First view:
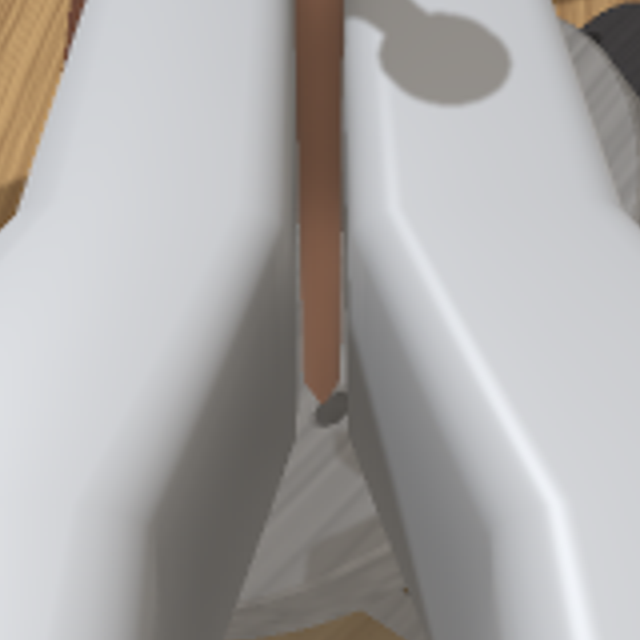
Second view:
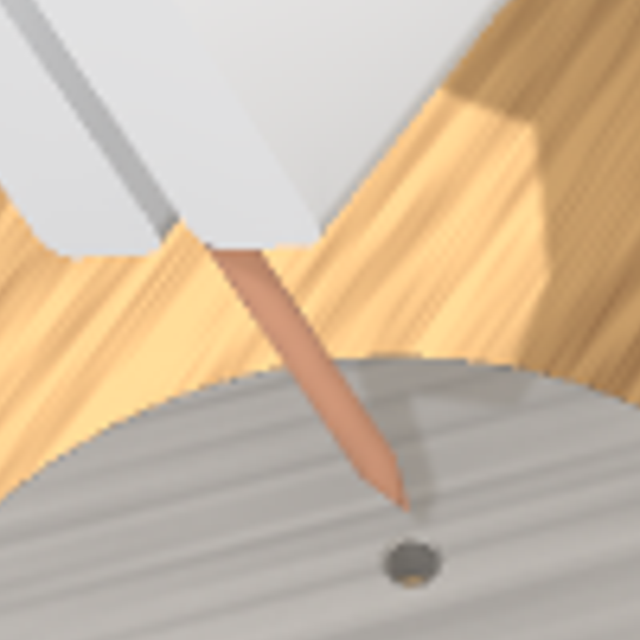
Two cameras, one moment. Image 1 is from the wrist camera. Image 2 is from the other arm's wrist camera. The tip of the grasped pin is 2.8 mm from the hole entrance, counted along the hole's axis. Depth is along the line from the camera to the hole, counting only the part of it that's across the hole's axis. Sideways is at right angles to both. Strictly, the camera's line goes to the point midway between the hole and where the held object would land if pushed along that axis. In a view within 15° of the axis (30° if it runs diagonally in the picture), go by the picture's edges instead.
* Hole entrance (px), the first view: [330, 406]
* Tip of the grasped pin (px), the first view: [322, 402]
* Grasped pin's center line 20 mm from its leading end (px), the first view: [320, 250]
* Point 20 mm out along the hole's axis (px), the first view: [170, 258]
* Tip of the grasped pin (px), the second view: [406, 508]
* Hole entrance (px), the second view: [411, 560]
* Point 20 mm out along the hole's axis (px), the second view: [399, 391]
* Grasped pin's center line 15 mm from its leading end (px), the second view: [289, 333]
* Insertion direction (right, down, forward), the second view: [-0.03, 0.48, 0.88]
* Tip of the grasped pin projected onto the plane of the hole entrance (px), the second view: [407, 530]
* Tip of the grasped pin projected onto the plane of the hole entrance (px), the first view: [343, 420]
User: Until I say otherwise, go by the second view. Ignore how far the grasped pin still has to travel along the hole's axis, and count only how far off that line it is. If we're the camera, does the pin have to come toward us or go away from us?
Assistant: toward us
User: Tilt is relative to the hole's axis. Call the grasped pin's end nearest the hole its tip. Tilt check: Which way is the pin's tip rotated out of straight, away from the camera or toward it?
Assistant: The tip is rotated 23° toward the camera.
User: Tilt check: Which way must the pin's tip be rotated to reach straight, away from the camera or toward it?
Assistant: The tip must be rotated 23° away from the camera.
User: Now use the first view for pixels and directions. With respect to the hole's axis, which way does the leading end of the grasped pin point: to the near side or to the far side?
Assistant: Far side
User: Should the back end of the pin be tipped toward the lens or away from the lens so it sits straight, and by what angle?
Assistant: Away from the lens, 26°
